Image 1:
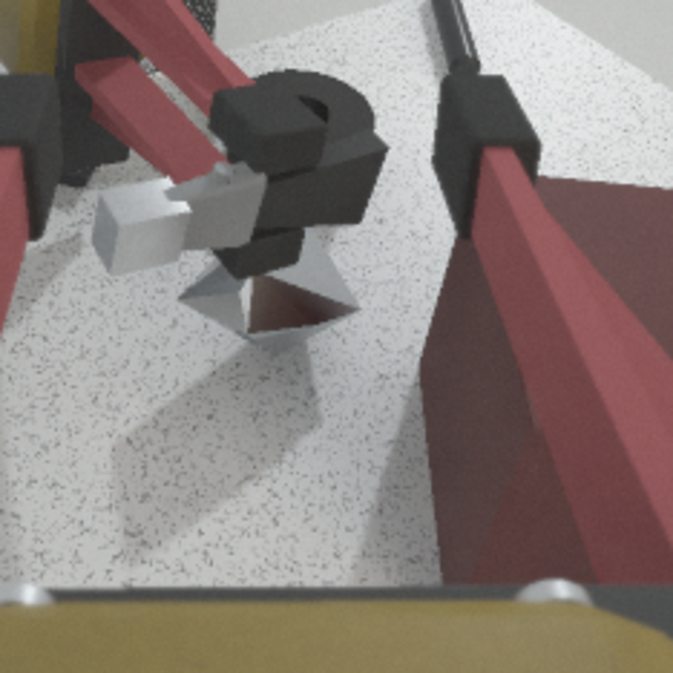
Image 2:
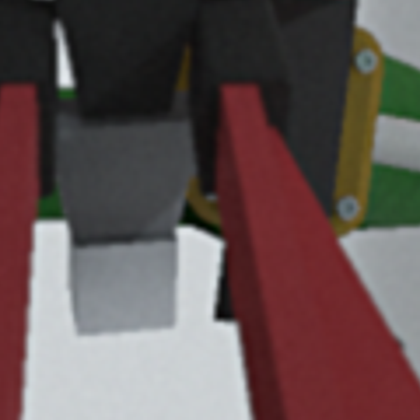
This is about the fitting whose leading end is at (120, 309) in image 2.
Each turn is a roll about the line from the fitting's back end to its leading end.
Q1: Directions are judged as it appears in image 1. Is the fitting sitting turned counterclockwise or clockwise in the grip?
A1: clockwise

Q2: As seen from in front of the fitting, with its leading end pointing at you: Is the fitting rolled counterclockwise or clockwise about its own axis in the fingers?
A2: clockwise

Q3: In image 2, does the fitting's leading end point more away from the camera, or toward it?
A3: away
